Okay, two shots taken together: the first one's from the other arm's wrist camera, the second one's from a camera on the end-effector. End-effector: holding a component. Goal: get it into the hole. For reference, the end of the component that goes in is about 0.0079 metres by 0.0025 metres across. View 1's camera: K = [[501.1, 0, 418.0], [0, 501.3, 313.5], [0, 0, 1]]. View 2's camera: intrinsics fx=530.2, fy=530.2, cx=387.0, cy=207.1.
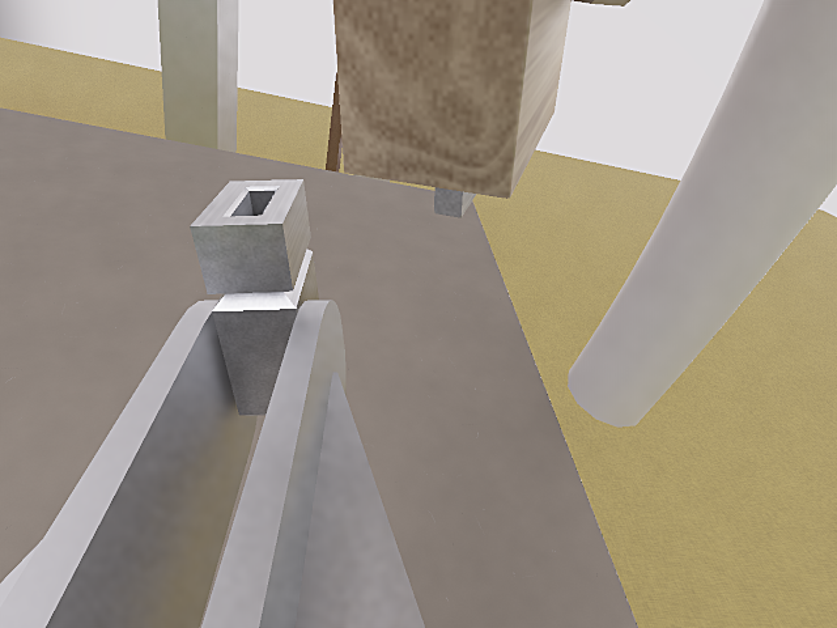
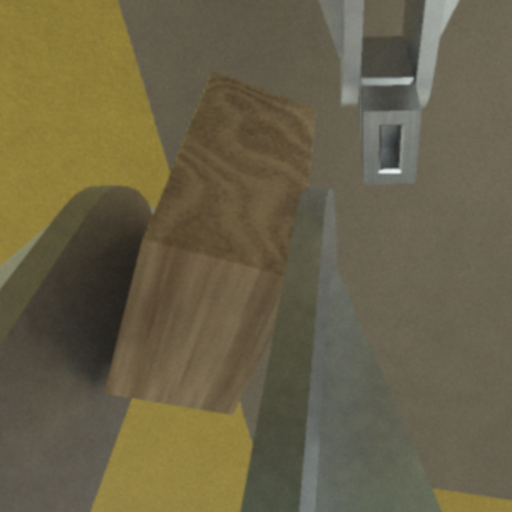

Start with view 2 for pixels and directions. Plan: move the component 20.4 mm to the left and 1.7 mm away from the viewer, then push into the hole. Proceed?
No. That move goes the wrong way. Tilt the component's rear end 7° away from the viewer, pivoting on its tip. Roll it 24° anticlockwise, as seen from its rear end. Move the component 20.4 mm to the right and 1.7 mm away from the viewer. Then push it straight in.

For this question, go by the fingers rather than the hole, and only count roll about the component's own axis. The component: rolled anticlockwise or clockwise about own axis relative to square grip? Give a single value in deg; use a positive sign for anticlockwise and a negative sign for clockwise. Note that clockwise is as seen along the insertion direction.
-24
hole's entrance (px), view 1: [253, 200]
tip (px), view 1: [460, 198]
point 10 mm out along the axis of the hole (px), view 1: [233, 90]
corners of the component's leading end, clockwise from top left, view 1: [459, 180], [483, 184], [461, 219], [434, 214]
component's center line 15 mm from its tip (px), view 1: [471, 17]
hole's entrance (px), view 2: [390, 149]
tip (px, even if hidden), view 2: [246, 138]
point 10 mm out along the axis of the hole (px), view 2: [397, 196]
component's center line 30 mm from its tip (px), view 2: [205, 299]
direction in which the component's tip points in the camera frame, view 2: [-0.08, -0.60, 0.79]
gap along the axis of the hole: 0.6 mm
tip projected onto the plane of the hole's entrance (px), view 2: [247, 136]
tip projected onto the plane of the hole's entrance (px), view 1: [459, 204]

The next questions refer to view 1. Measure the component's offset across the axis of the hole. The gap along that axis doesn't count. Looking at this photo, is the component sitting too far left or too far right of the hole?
It's sitting too far right.

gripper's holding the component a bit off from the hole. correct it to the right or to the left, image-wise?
to the left

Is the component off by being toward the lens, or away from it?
Toward the lens, 4.5 mm.
